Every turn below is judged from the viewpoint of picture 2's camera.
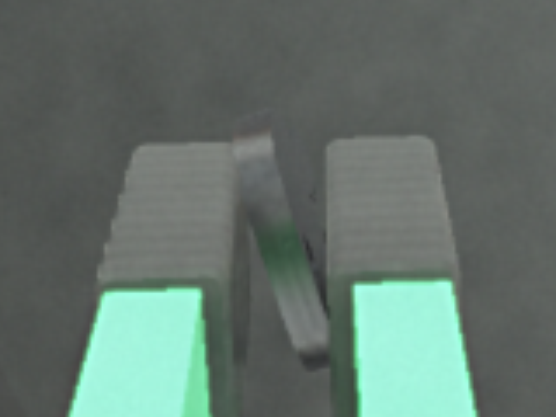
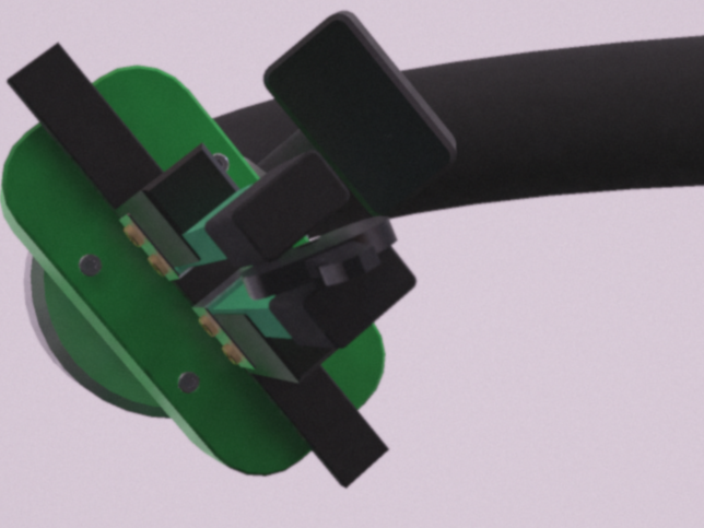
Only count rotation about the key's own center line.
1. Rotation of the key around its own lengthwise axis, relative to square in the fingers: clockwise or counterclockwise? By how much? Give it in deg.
Clockwise, 16 degrees
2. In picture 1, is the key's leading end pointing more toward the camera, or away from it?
Away
